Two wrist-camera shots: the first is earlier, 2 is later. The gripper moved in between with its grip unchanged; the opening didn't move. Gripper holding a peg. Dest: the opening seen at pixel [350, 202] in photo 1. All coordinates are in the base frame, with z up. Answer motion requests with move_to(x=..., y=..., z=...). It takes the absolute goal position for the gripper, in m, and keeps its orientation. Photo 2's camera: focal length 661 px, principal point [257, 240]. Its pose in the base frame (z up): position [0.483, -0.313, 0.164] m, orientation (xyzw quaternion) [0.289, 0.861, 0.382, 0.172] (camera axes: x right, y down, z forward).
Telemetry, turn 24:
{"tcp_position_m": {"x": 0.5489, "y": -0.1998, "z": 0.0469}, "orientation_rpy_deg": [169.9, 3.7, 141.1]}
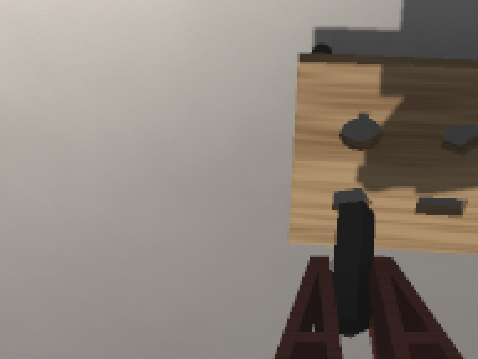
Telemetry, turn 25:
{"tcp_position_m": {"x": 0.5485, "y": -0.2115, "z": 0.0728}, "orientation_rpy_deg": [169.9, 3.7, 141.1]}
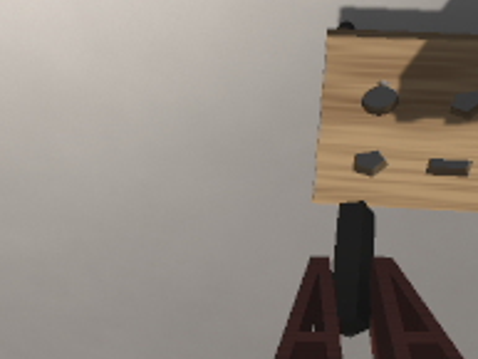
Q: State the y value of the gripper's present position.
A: -0.2115

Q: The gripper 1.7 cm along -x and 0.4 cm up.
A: move_to(x=0.5315, y=-0.2115, z=0.0768)
